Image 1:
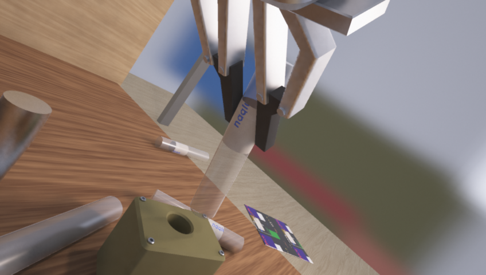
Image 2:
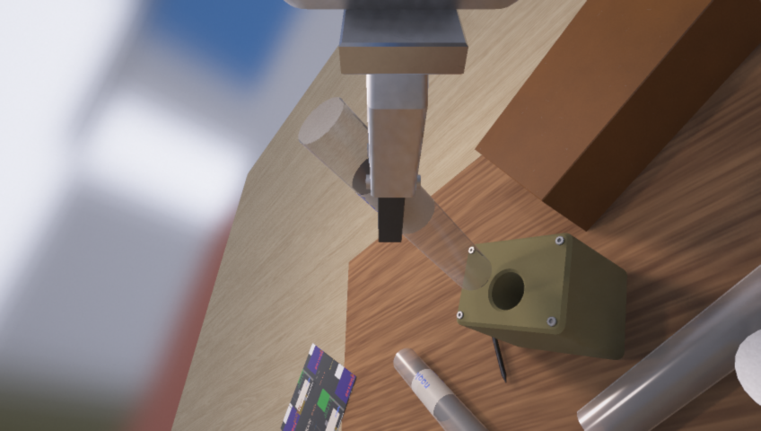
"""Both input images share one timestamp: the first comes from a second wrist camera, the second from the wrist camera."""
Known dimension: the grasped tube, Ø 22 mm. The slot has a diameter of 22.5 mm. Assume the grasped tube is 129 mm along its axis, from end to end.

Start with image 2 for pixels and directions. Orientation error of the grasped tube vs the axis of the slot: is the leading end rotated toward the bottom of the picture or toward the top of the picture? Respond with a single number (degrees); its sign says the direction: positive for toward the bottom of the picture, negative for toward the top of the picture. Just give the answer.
12
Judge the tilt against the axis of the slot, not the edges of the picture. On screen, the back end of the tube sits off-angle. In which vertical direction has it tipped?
Up
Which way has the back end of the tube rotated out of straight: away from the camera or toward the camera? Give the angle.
Toward the camera, 12°
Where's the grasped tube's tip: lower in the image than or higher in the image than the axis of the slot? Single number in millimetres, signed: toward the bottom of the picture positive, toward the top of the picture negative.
-0.9
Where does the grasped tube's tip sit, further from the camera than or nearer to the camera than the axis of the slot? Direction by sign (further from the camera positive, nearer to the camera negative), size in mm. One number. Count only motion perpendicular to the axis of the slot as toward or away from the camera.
8.4
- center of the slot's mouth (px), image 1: x=180, y=222
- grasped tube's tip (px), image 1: x=202, y=209
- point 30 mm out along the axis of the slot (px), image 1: x=201, y=193
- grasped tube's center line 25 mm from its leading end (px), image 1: x=214, y=186
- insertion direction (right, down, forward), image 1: [-0.59, 0.80, 0.13]
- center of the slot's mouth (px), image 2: x=505, y=289
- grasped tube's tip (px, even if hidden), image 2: x=474, y=273
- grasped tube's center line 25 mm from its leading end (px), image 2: x=453, y=252
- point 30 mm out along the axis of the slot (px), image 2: x=469, y=272
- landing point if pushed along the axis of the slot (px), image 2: x=496, y=283
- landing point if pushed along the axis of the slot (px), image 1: x=189, y=227
